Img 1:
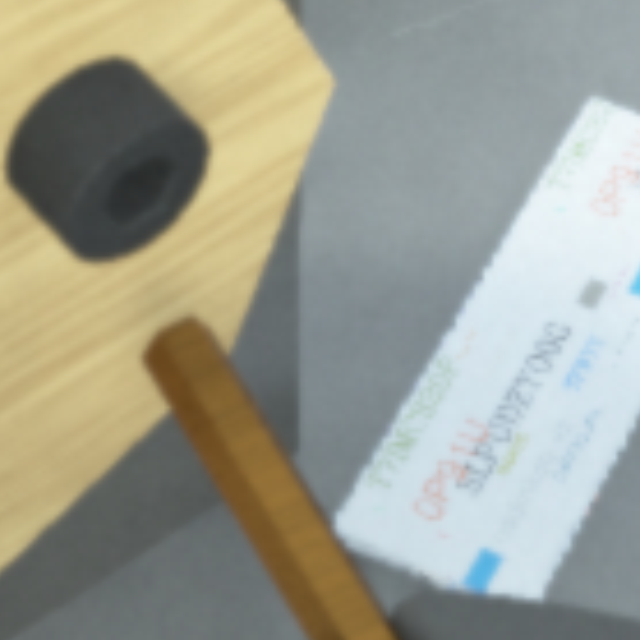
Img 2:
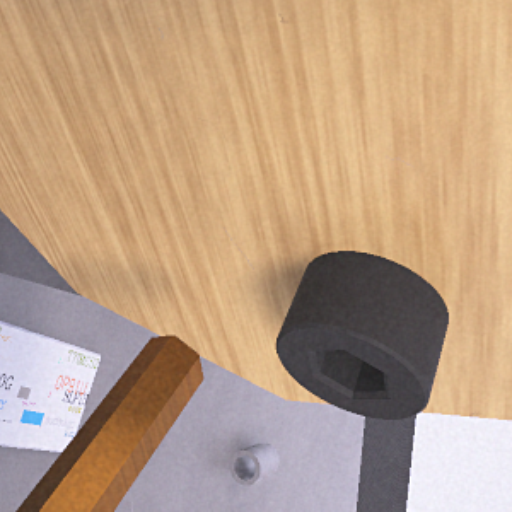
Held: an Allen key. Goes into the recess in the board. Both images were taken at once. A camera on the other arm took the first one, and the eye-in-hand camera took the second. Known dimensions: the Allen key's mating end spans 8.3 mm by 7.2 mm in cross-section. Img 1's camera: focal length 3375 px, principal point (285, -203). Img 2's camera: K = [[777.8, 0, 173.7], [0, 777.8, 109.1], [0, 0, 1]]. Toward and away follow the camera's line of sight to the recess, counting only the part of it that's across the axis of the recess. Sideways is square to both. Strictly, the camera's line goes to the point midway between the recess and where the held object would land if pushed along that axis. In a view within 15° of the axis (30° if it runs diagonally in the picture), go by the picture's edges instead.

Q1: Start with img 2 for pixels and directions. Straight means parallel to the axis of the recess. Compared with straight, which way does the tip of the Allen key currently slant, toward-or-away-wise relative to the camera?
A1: Away from the camera
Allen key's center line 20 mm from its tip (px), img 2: (82, 488)
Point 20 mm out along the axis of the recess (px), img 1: (264, 322)
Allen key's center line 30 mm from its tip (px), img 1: (313, 570)
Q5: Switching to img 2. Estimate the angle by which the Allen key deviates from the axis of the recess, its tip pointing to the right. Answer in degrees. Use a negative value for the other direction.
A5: 8
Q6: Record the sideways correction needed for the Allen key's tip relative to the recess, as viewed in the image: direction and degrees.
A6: Left, 8°
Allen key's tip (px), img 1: (173, 339)
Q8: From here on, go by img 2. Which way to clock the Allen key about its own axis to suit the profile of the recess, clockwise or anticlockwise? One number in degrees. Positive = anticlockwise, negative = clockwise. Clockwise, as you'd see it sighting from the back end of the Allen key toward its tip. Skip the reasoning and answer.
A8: 0
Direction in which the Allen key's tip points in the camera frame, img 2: [0.53, -0.51, 0.68]
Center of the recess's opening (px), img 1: (140, 194)
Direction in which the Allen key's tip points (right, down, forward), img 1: [-0.48, -0.66, 0.58]
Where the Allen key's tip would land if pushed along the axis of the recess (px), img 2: (190, 334)
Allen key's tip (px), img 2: (179, 355)
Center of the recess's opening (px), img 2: (348, 375)
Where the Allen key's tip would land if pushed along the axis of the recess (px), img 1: (154, 319)
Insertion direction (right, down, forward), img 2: [0.43, -0.65, 0.63]
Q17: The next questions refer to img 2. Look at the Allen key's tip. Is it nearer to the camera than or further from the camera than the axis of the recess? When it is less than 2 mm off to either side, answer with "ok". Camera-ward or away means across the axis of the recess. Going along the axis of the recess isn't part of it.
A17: Further
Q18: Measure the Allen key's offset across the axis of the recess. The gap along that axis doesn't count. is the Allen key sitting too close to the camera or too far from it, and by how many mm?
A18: too far from the camera, 8.3 mm
